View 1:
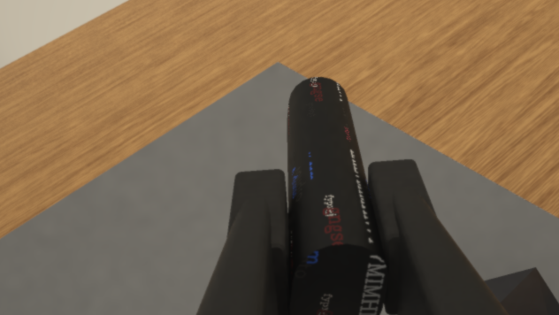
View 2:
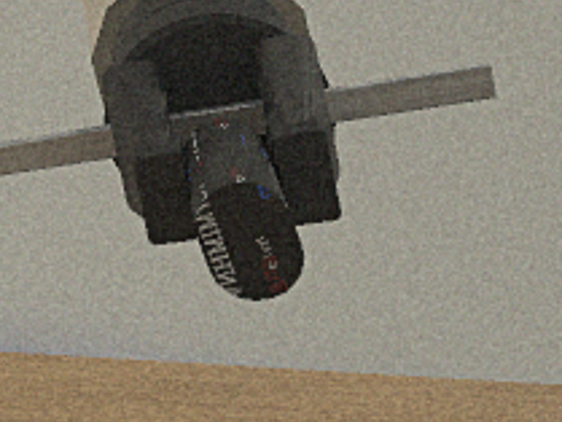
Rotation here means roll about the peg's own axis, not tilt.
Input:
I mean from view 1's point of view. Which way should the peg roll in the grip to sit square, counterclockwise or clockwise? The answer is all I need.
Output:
counterclockwise
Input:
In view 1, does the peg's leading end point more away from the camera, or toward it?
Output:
away
